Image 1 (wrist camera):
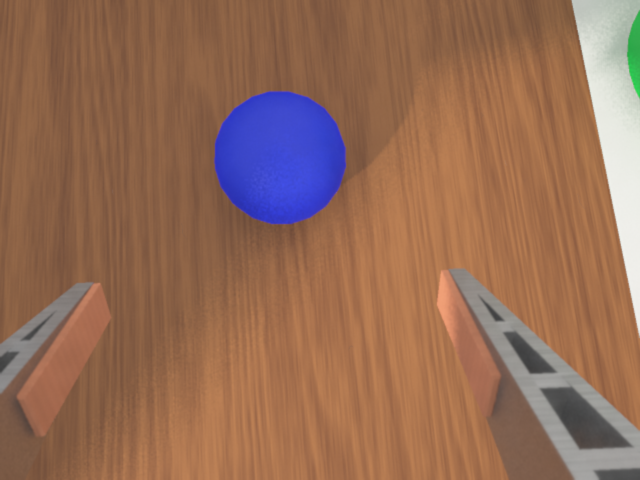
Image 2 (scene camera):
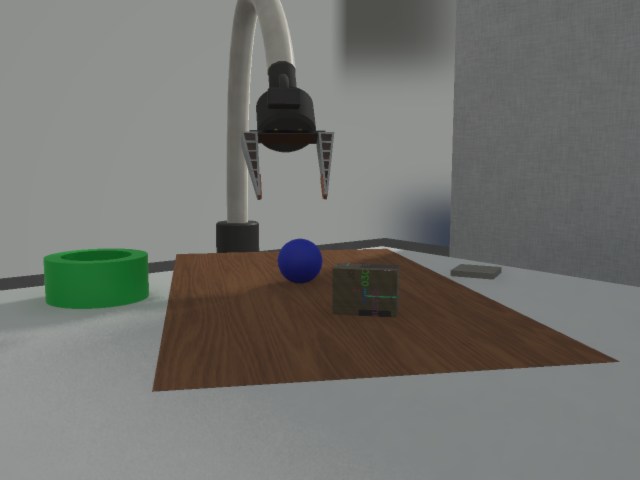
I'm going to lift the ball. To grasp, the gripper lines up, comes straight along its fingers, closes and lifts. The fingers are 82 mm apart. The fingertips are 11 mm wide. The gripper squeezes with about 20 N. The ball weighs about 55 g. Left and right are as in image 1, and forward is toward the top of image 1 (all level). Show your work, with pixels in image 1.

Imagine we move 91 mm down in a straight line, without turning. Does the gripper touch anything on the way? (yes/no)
Path of the gripper's tip: [273, 293] to [291, 308]
Height above the table: 104 mm to 13 mm
Nothing is in the way.
Answer: no
